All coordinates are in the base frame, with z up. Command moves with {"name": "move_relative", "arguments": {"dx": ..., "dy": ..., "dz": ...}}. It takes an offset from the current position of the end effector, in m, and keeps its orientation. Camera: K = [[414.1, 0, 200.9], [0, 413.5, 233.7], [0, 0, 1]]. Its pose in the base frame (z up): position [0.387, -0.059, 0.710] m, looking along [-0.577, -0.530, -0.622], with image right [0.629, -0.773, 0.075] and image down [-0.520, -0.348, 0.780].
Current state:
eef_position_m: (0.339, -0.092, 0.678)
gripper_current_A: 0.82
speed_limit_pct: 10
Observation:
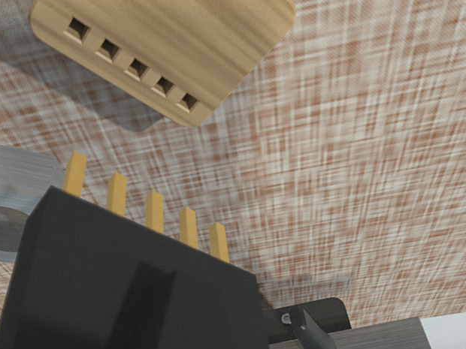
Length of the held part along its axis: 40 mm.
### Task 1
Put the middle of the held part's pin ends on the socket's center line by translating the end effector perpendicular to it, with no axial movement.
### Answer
{"name": "move_relative", "arguments": {"dx": 0.000, "dy": 0.005, "dz": 0.000}}
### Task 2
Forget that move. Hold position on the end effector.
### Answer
{"name": "move_relative", "arguments": {"dx": 0.000, "dy": 0.000, "dz": 0.000}}
